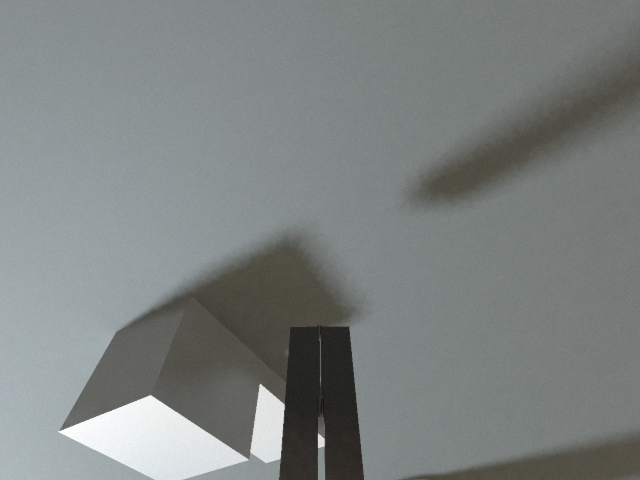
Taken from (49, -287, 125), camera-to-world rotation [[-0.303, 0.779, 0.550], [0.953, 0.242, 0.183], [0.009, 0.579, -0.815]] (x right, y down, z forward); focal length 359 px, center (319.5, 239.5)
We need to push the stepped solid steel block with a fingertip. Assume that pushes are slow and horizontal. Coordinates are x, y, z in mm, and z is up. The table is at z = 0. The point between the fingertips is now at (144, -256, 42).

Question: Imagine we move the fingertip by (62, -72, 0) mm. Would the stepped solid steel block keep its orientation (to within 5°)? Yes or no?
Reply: No

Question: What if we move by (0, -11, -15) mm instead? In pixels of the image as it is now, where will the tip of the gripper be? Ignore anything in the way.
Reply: (291, 297)

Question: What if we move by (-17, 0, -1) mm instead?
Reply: (336, 299)
